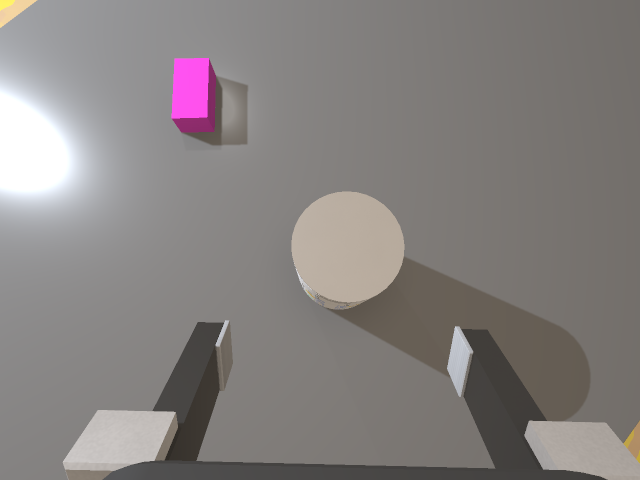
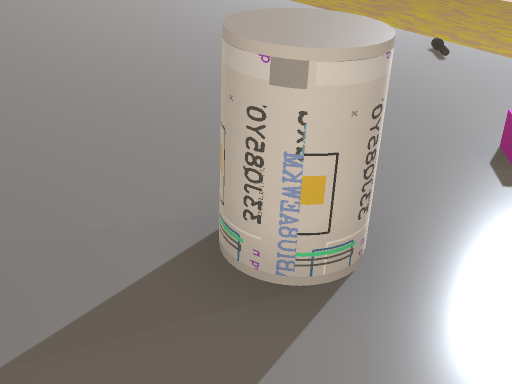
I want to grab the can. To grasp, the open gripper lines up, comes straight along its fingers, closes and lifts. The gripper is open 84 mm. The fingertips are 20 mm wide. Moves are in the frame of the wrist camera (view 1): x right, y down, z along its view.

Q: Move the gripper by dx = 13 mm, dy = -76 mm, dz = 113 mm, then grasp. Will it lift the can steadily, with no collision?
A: No.

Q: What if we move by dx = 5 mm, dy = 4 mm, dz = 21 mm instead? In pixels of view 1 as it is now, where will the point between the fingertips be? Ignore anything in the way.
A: (350, 340)

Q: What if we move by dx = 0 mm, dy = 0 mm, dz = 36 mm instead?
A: (337, 323)

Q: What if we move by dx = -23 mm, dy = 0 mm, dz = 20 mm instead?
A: (285, 332)

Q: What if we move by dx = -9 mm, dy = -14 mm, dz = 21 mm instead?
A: (317, 300)

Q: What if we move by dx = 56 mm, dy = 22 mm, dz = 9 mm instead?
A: (476, 391)

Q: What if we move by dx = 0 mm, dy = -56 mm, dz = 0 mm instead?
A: (341, 200)

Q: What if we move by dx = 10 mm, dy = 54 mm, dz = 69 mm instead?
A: (351, 407)

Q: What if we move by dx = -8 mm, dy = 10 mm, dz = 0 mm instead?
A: (321, 370)
